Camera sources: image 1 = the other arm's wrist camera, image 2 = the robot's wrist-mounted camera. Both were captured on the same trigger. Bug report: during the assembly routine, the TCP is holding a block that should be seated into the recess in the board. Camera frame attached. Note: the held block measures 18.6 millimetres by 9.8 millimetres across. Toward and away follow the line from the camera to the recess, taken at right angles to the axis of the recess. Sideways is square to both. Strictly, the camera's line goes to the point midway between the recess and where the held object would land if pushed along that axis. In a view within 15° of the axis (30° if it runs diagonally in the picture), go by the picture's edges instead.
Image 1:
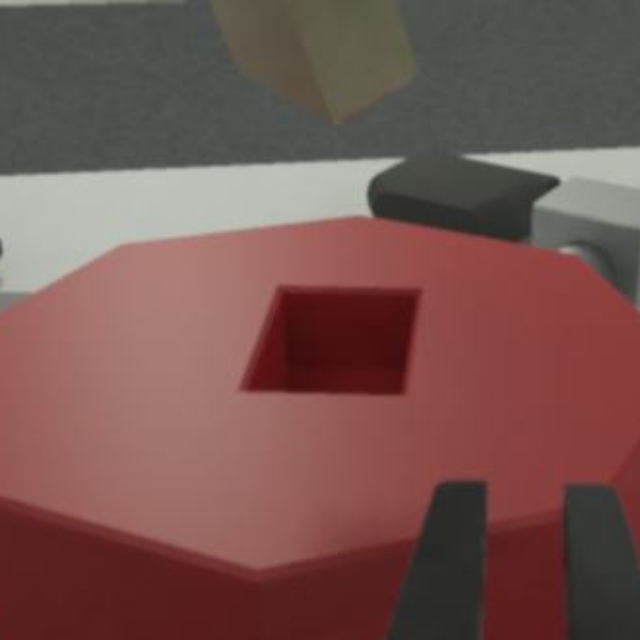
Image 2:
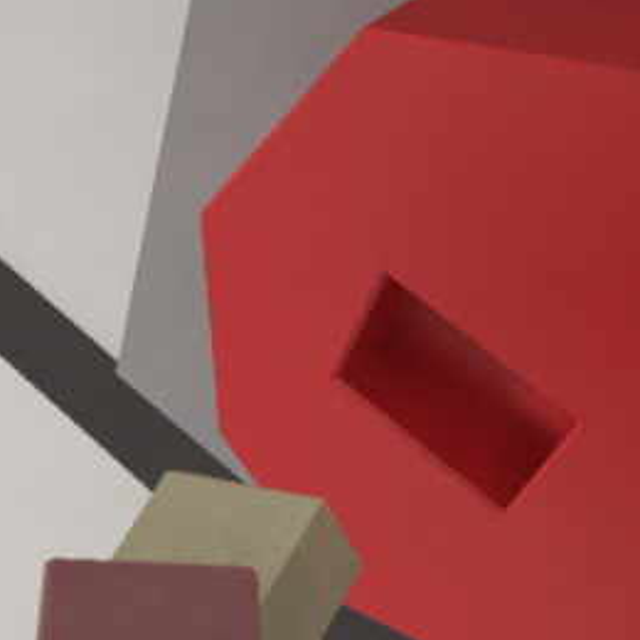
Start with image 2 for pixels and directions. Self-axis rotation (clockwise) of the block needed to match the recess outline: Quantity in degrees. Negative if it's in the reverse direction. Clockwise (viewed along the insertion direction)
+36.6
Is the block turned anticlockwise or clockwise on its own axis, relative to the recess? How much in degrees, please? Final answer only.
Anticlockwise, 36.6°
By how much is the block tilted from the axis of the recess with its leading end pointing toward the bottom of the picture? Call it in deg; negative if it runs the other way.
-15.6
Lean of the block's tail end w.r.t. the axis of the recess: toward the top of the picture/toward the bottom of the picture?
Down
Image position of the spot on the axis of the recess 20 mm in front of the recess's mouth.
[334, 505]
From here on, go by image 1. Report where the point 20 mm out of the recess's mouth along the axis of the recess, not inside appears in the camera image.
[328, 147]
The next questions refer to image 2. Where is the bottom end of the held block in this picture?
[265, 511]
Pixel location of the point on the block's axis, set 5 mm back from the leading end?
[239, 554]
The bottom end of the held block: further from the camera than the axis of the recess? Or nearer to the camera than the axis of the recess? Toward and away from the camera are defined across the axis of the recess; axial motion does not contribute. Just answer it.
Further
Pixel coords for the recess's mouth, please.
[445, 400]
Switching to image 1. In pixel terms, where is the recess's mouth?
[337, 336]
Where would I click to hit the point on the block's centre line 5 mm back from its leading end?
[310, 31]
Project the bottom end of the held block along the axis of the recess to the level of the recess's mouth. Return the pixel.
[338, 319]
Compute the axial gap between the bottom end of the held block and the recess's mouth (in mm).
26 mm
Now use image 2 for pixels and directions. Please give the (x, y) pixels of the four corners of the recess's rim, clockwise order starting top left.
[384, 276], [576, 425], [501, 514], [335, 379]
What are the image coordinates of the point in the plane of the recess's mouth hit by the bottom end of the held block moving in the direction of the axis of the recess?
[414, 378]
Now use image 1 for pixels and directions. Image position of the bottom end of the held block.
[328, 78]
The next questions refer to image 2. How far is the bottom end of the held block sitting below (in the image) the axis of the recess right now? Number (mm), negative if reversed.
-4
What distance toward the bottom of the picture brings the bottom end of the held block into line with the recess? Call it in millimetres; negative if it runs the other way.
+4
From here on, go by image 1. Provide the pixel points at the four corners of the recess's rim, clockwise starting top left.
[281, 287], [418, 290], [401, 393], [244, 389]
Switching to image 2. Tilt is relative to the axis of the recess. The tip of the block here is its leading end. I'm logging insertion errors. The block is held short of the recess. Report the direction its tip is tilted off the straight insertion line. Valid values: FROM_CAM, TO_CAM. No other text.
TO_CAM
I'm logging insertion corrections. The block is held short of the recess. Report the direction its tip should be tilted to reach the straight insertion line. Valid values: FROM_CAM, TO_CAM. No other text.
FROM_CAM
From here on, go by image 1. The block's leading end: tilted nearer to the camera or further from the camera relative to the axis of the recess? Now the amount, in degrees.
Further, 10.7°
